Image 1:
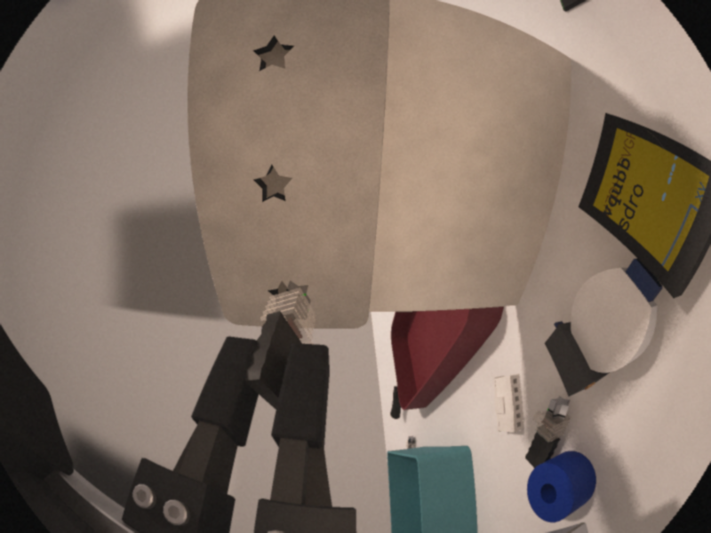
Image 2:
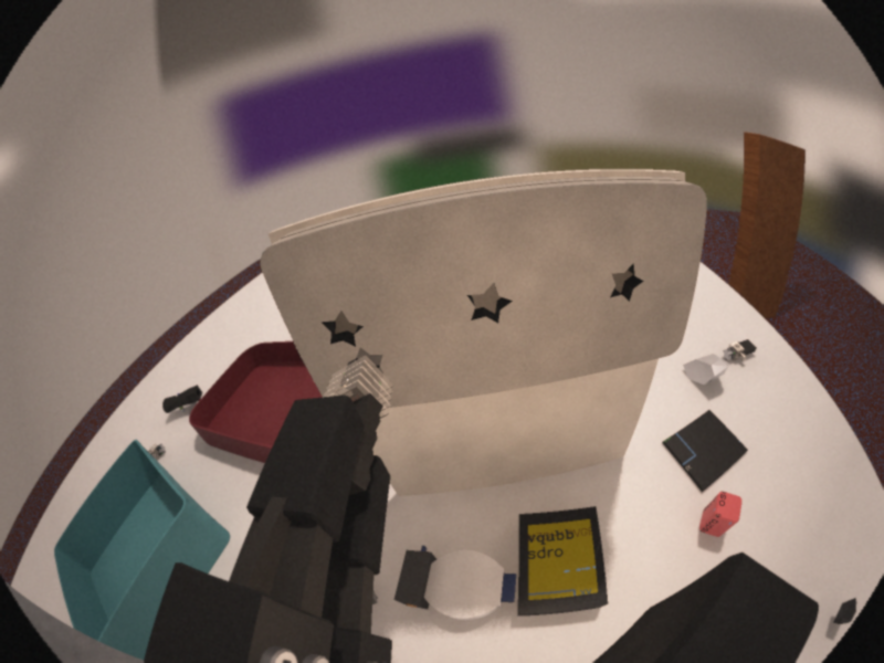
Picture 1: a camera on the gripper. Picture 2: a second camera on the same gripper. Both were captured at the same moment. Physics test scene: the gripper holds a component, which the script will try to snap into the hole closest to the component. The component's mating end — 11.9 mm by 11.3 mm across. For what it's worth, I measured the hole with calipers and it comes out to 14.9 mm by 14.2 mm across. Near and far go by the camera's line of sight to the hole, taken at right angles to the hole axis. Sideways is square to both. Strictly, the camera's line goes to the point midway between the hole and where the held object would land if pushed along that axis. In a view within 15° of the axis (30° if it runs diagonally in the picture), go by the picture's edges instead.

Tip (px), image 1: (297, 292)
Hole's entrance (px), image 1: (283, 295)
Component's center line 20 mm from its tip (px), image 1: (286, 327)
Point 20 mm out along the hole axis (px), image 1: (274, 326)
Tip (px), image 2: (367, 362)
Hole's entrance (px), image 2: (342, 330)
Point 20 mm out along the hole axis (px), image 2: (325, 368)
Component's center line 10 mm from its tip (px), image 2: (361, 382)
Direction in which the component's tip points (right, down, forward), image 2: [-0.01, -0.50, 0.86]
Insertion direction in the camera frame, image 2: [-0.02, -0.54, 0.84]
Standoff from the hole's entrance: 9.0 mm
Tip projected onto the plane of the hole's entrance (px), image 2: (372, 346)
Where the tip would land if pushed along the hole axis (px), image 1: (300, 280)
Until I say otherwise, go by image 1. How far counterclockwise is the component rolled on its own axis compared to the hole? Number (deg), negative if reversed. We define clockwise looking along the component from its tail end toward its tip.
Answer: +22
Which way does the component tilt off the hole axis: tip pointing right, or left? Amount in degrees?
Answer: 2° right
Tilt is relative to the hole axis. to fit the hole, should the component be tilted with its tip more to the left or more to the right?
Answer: left
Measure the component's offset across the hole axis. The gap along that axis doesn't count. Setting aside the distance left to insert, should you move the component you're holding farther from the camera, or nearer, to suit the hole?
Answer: Farther
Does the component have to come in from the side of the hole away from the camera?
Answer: No
